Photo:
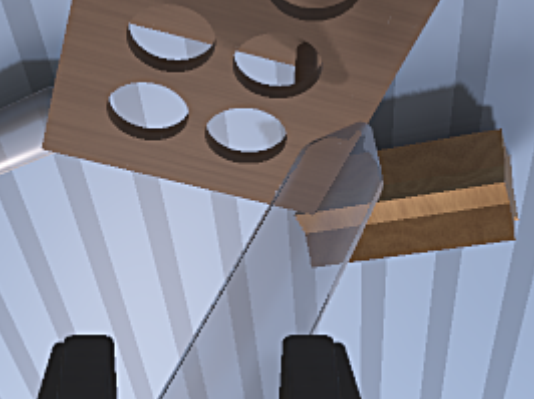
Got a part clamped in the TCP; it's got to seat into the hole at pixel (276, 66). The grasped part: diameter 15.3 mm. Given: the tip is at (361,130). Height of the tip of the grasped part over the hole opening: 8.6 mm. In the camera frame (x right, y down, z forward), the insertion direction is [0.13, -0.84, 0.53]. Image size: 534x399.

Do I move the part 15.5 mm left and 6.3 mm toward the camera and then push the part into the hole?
Not yet. Swing the part's tail end 16 deg right and 12 deg away from the camera, pivoting on its tip. Then make that move, and slide it straight in.
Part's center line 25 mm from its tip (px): (317,216)
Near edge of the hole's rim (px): (277,33)
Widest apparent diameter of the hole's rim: 89 px
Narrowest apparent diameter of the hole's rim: 65 px
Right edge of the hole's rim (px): (322,68)
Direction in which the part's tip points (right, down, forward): [0.42, -0.66, 0.63]
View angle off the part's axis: 37 deg
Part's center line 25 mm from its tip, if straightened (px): (357,245)
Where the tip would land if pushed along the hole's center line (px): (363,95)
